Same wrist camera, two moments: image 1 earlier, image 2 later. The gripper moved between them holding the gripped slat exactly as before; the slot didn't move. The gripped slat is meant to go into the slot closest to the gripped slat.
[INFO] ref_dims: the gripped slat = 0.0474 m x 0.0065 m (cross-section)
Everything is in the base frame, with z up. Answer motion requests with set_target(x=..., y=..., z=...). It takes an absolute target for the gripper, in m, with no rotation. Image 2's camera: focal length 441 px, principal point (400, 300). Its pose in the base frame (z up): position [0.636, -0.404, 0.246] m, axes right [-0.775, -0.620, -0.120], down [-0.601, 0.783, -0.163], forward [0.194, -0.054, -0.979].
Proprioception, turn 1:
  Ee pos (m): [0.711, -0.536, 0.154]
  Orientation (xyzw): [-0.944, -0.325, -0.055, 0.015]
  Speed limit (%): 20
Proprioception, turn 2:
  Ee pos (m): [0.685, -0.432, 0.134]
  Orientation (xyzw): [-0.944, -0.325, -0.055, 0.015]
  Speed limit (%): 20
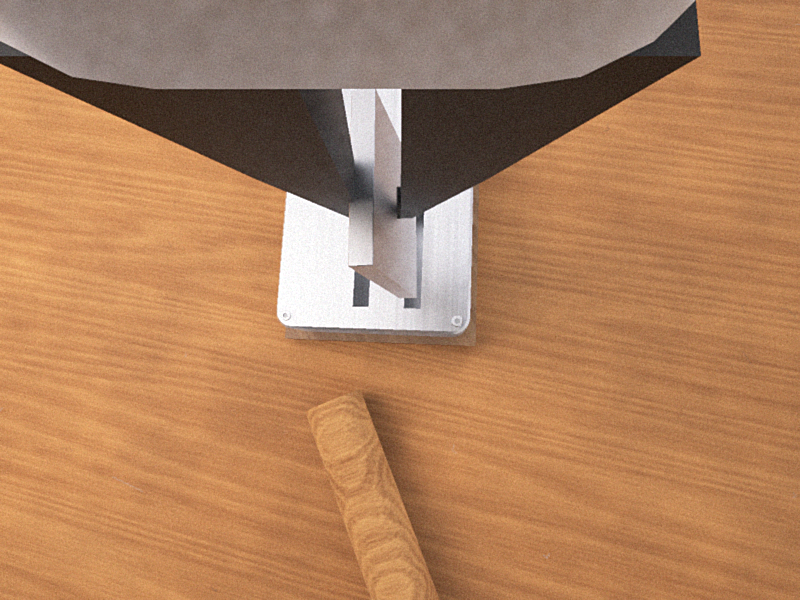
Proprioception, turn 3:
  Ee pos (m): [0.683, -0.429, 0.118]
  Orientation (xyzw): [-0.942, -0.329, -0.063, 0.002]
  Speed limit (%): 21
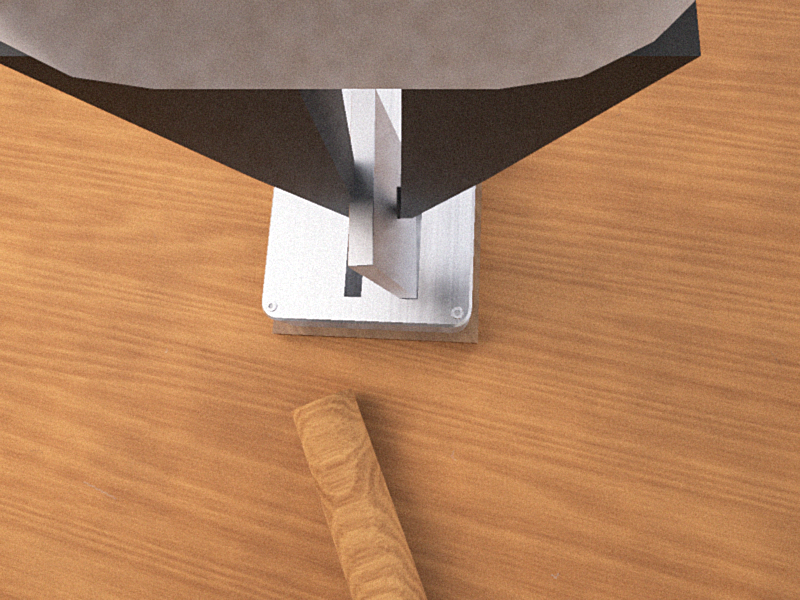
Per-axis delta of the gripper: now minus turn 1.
[-0.028, 0.107, -0.036]

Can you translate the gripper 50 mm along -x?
set_target(x=0.633, y=-0.429, z=0.118)

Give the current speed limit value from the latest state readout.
21%
